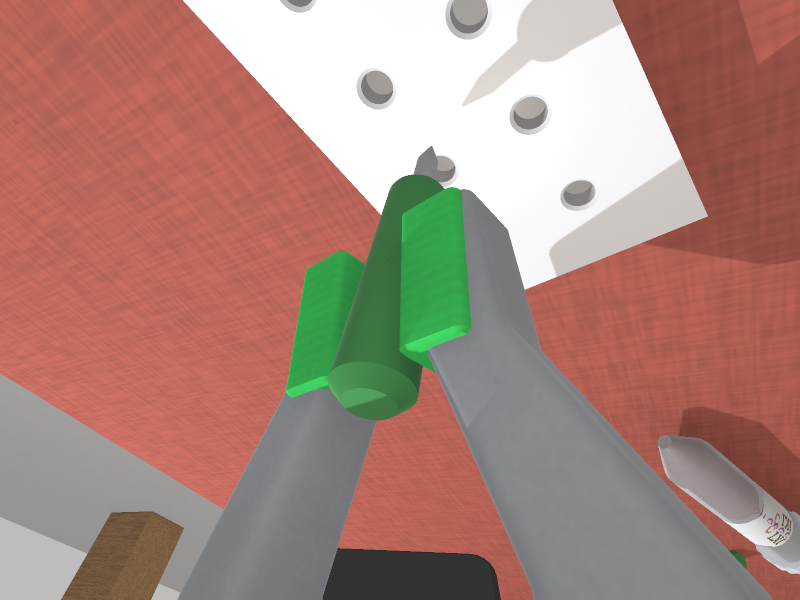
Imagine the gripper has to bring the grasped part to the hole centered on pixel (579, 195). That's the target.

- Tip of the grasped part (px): (431, 147)
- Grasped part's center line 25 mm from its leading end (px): (413, 221)
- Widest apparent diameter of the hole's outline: 33 px
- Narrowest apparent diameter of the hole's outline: 25 px
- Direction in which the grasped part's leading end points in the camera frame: [0.16, -0.71, 0.69]
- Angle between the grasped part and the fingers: 13°
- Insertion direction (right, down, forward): [0.17, -0.71, 0.69]
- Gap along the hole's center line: 8 mm
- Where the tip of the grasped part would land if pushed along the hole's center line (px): (435, 129)

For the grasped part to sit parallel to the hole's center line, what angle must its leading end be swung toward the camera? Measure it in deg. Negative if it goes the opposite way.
0

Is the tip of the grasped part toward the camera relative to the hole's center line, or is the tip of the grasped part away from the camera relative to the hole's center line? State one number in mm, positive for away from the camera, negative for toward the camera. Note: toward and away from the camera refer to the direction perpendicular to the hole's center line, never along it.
-18

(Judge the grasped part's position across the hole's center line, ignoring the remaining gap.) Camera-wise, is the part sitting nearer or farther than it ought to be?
nearer
